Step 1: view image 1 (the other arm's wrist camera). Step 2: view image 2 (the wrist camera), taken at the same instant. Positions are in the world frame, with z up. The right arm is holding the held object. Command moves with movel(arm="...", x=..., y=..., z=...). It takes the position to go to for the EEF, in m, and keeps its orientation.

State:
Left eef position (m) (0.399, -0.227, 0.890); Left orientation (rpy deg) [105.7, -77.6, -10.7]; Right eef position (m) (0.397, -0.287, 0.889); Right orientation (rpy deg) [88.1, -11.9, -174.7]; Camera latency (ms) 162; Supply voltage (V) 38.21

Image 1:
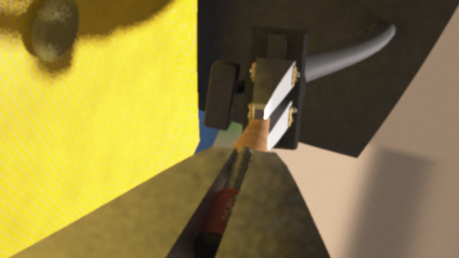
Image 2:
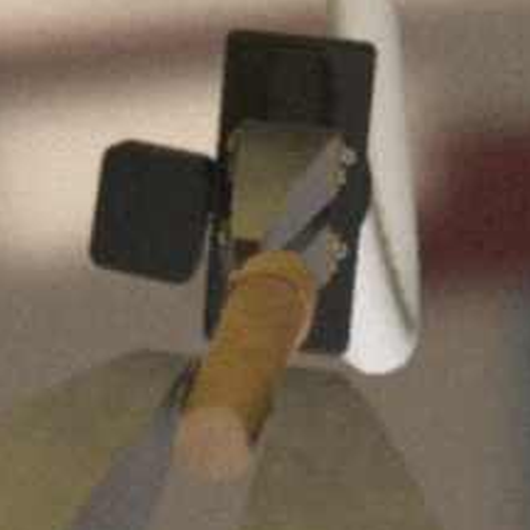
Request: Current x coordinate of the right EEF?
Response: 0.397
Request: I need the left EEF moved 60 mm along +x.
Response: movel(arm="left", x=0.459, y=-0.227, z=0.890)
